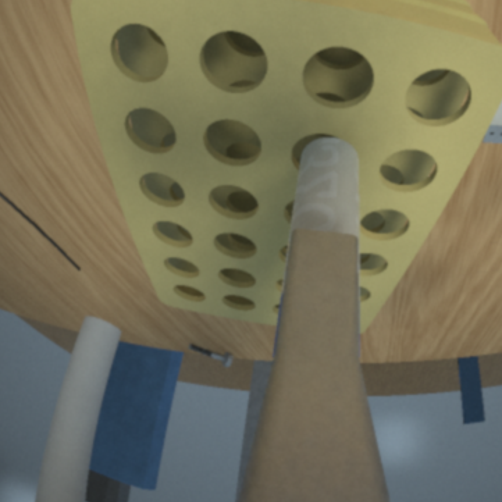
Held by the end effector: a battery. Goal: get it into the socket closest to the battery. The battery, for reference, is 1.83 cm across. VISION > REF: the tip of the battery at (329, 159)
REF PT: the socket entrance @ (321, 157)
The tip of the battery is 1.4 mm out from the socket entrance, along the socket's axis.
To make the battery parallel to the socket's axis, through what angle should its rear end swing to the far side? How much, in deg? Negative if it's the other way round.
1
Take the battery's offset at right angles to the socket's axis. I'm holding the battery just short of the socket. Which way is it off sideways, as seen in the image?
Right.
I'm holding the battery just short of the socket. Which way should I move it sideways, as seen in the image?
Left.
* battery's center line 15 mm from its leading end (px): (327, 193)
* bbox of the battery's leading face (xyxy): [301, 136, 358, 179]
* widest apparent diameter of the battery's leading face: 57 px
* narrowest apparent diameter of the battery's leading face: 43 px
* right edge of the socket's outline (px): (351, 160)
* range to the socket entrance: 12.0 cm
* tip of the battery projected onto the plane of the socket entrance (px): (330, 156)
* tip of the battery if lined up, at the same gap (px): (321, 160)
